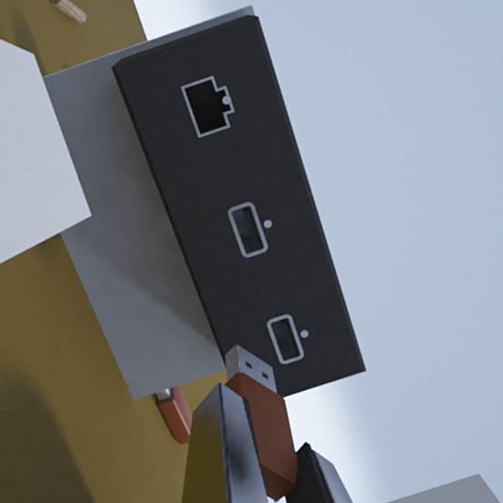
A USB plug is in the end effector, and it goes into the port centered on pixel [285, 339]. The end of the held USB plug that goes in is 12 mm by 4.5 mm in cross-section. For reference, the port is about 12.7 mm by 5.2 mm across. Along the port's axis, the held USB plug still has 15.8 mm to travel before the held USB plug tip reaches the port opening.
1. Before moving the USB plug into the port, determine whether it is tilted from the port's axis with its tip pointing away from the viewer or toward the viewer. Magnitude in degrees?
7.8° toward
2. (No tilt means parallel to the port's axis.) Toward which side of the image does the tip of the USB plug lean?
Right
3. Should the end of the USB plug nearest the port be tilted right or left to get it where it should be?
left
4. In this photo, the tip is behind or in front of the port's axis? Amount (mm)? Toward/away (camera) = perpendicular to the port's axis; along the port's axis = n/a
5.7 mm in front
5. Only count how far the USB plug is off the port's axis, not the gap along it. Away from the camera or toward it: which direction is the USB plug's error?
Toward the camera.
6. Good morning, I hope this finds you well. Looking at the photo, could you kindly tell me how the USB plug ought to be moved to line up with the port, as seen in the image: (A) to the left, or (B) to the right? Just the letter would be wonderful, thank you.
B
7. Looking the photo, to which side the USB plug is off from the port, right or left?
Left
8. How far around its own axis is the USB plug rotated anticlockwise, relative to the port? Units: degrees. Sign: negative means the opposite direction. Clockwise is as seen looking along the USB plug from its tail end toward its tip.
32.1
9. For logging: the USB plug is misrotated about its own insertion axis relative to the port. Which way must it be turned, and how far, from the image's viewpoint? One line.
clockwise 32.1 degrees
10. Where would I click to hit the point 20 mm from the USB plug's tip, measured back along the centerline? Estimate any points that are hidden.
x=256, y=419
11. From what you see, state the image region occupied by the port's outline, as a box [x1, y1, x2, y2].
[269, 317, 300, 361]
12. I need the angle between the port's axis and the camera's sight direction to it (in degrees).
30.3
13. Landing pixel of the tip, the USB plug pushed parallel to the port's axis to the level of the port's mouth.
x=243, y=330
